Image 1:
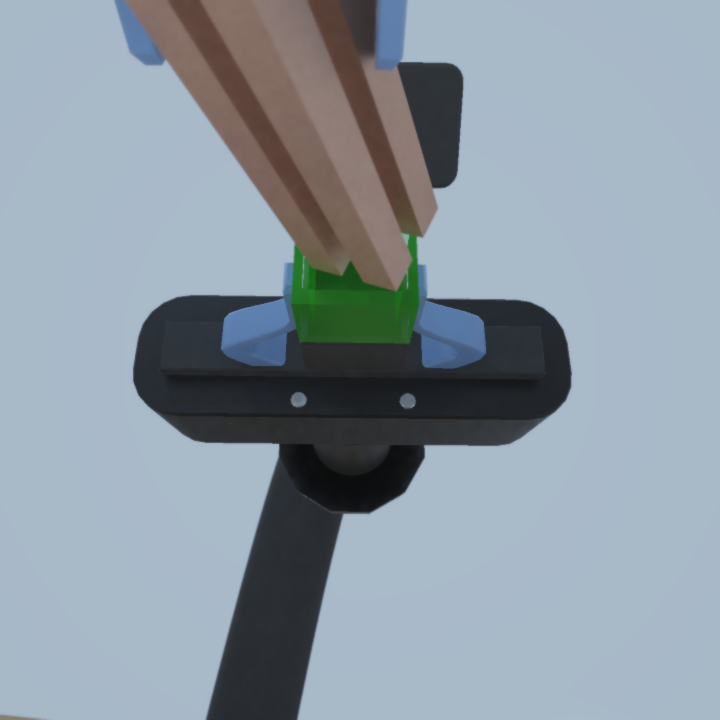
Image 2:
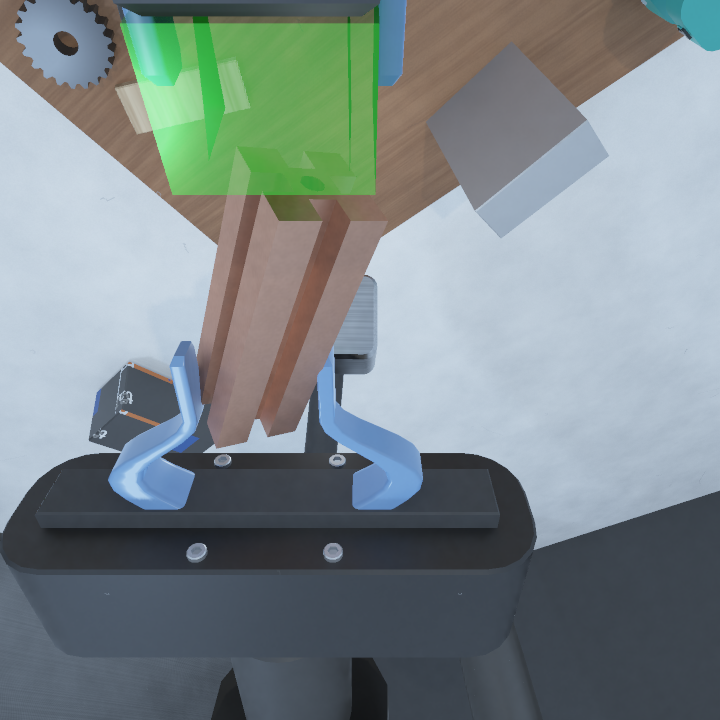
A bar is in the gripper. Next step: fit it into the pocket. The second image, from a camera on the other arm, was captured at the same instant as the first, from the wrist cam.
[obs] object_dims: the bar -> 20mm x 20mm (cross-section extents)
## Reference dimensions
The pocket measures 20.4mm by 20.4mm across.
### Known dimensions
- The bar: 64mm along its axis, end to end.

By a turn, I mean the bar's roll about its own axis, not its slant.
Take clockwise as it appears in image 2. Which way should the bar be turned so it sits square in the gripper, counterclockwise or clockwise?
clockwise
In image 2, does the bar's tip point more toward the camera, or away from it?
toward
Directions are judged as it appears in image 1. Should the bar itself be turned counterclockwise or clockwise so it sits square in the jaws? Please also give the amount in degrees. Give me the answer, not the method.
27° counterclockwise
